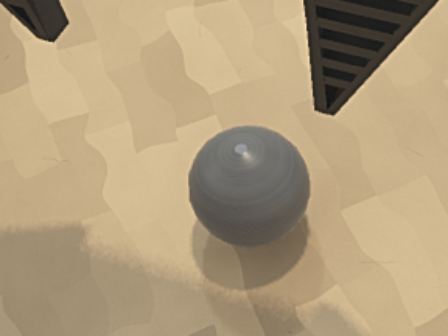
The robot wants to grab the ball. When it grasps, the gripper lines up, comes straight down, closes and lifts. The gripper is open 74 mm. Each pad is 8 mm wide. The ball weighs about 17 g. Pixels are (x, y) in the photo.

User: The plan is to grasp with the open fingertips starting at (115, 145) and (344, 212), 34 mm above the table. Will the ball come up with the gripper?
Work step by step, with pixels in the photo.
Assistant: Way in: clear.
The fingers overlap it by 4 mm from their tips.
They meet a corner or a slope.
That's too steep for friction to hold.
Answer: No.
